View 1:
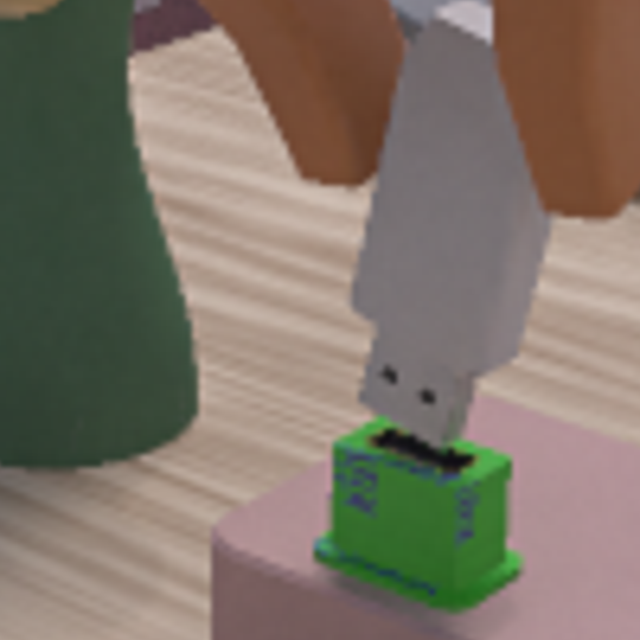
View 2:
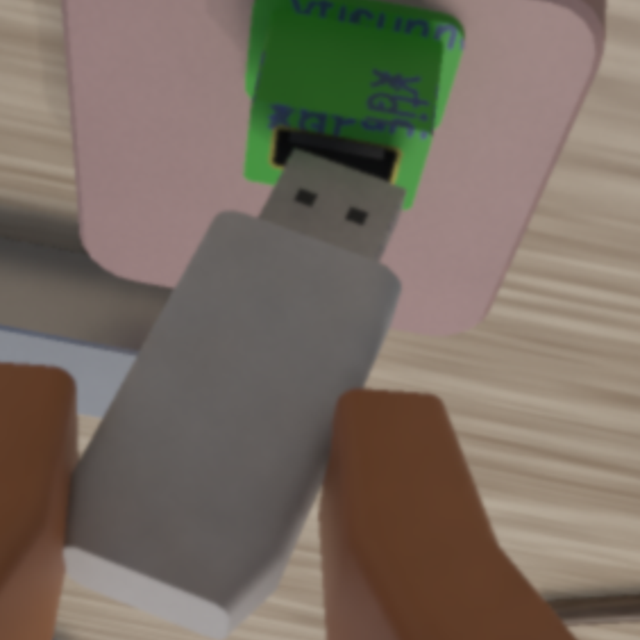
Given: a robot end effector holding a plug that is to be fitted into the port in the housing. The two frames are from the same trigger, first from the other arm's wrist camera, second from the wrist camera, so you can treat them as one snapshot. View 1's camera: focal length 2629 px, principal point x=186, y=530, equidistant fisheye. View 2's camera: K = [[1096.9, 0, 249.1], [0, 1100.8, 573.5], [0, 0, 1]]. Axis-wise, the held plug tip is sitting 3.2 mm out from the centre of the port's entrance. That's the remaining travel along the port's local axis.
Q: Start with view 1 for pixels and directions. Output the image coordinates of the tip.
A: x=409, y=420
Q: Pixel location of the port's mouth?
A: x=421, y=450
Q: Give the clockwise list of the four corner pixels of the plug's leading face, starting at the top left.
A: x=356, y=402, x=379, y=389, x=463, y=438, x=440, y=452
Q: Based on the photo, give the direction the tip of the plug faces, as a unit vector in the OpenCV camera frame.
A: [-0.16, 0.79, 0.59]
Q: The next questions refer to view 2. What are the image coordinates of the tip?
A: x=347, y=183
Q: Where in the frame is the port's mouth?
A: x=334, y=157
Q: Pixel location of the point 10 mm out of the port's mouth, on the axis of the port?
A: x=321, y=233
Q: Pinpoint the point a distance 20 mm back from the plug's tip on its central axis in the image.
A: x=275, y=331
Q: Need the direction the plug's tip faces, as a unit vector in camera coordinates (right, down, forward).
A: [0.37, -0.83, 0.42]
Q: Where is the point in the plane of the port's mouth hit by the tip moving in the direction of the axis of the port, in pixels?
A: x=351, y=160
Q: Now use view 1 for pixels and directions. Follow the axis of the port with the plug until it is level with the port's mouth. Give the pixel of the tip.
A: x=408, y=446
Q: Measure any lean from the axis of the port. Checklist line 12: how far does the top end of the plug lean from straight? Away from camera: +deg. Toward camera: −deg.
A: -8°
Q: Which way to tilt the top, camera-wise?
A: Away from the camera.
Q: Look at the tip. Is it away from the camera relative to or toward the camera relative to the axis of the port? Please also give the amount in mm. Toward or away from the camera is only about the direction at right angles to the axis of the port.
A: 0.9 mm away
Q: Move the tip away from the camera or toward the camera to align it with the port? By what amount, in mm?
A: 0.9 mm toward
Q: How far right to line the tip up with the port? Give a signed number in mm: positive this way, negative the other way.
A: 1.5
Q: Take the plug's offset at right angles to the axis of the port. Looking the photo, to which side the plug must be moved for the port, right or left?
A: Right
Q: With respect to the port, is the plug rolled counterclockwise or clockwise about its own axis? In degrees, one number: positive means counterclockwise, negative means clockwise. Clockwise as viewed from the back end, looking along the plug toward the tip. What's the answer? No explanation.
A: 1
